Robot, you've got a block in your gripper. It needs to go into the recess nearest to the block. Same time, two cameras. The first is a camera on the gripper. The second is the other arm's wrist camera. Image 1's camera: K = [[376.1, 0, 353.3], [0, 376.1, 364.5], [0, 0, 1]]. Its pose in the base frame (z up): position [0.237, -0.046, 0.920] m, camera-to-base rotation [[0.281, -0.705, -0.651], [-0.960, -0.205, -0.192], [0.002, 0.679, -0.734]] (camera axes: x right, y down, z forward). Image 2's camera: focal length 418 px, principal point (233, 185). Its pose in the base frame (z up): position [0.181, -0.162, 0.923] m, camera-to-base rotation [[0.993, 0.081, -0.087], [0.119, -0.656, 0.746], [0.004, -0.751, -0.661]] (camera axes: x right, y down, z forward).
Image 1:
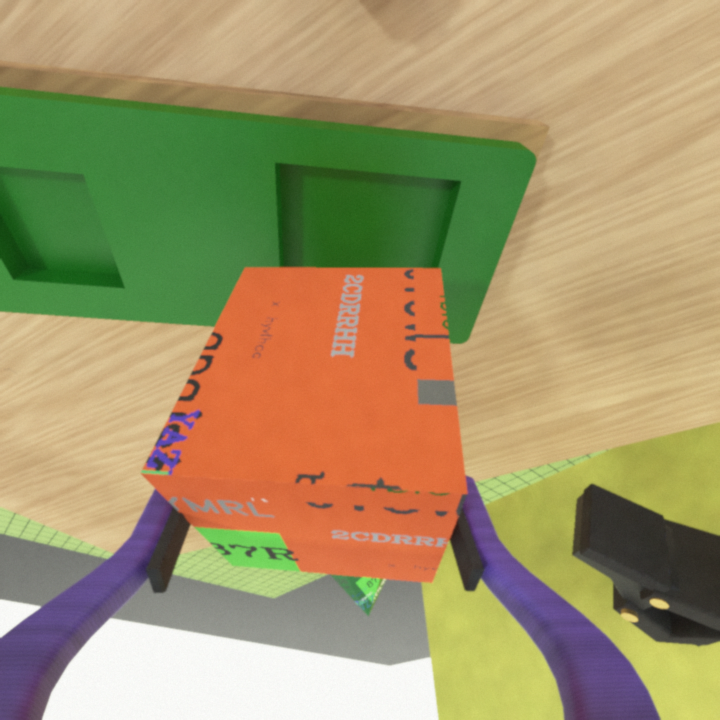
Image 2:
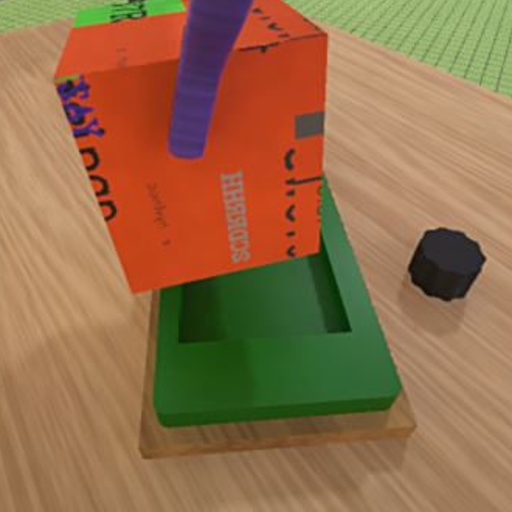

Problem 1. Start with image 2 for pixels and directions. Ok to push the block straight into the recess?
Not yet. Tilt the block's back end 5 deg right and 4 deg toward the camera, pivoting on its leading end. Twist it 8 deg clockwise, as seen from its back end. Shift the block 15.6 mm right and 1.8 mm toward the camera. Then guide it straight in.
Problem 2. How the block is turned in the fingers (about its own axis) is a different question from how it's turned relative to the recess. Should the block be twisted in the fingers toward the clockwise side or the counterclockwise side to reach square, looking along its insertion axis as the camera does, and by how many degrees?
the clockwise side, 8 degrees
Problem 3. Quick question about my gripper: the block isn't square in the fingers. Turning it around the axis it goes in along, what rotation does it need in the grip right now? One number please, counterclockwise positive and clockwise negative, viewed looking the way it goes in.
-8°
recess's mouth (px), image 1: (360, 258)
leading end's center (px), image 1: (346, 339)
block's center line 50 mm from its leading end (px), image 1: (325, 485)
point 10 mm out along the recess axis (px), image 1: (360, 272)
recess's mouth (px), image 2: (256, 267)
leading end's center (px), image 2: (211, 213)
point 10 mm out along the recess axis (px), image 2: (257, 249)
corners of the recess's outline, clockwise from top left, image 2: (181, 216), (314, 210), (352, 332), (177, 343)
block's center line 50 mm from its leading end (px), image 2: (188, 68)
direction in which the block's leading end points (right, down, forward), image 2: [0.09, 0.80, 0.60]
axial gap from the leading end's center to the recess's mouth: 26.2 mm
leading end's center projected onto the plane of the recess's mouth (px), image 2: (214, 262)
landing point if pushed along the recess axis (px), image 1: (347, 295)
